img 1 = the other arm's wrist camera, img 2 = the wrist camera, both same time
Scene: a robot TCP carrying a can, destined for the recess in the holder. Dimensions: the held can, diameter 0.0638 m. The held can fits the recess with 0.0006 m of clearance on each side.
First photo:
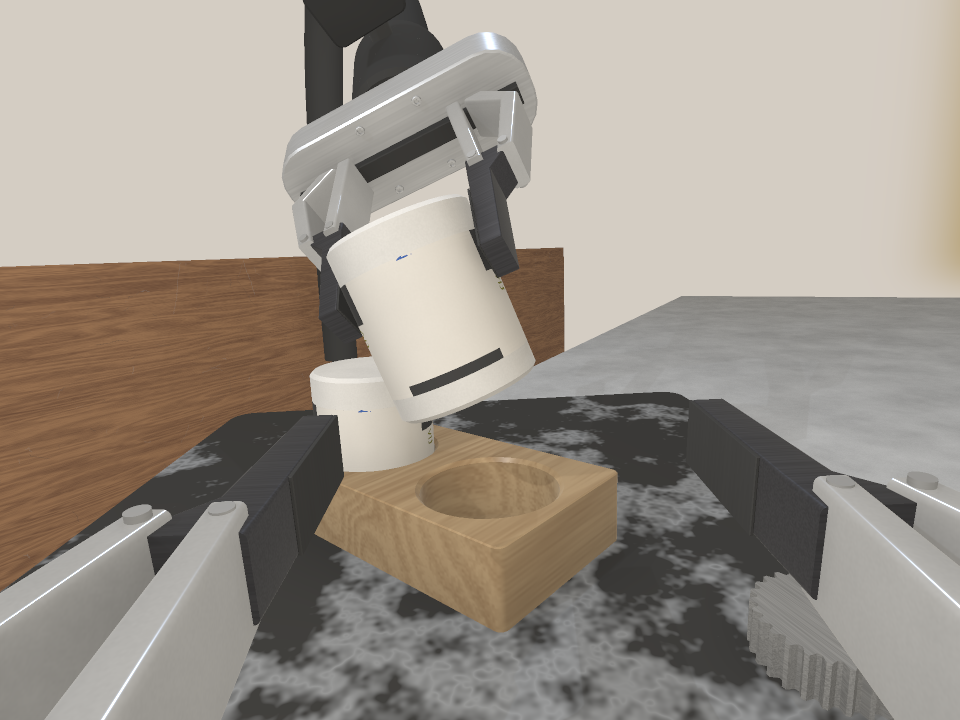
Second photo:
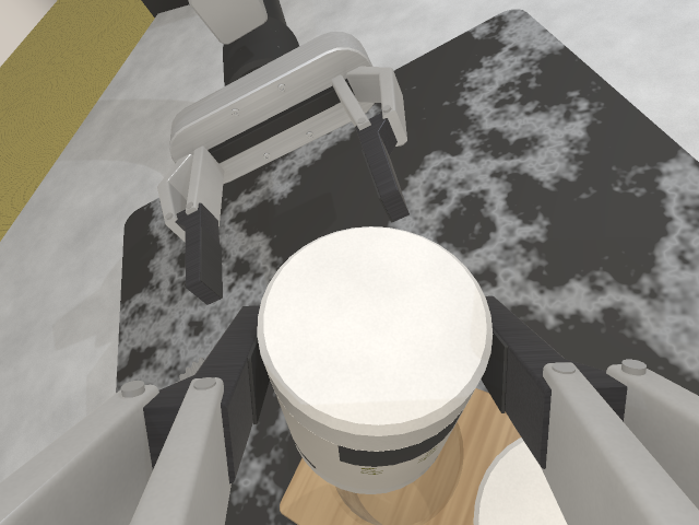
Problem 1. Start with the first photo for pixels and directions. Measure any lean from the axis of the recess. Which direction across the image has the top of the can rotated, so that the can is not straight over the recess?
Left
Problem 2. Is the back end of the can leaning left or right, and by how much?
Left, 21°
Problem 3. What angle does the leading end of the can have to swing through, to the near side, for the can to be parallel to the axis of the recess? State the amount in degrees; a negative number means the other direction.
-3
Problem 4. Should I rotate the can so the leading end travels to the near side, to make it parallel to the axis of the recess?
no
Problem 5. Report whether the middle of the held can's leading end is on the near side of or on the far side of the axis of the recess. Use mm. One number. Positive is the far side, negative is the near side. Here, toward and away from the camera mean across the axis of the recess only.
-4.4
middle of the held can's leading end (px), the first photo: (470, 392)
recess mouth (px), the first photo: (489, 484)
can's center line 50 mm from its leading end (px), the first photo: (423, 286)
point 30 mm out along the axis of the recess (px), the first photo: (487, 422)
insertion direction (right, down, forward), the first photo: [0.04, 0.98, 0.20]
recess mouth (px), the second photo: (390, 449)
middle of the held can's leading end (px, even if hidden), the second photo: (368, 408)
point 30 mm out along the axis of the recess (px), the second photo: (368, 434)
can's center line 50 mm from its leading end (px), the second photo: (371, 356)
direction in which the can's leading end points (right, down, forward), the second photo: [0.01, 0.58, 0.81]
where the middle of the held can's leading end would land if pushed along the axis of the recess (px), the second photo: (401, 434)
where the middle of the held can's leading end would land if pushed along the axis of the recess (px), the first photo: (474, 488)
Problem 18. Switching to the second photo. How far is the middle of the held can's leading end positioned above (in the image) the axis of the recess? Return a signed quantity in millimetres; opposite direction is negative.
6.0
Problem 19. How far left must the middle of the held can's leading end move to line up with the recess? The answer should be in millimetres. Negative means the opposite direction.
5.7
